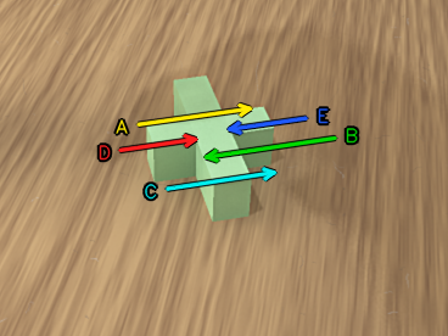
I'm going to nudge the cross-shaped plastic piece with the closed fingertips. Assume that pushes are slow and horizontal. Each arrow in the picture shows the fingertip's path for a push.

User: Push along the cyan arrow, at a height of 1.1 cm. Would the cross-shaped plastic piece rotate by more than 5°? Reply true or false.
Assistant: true
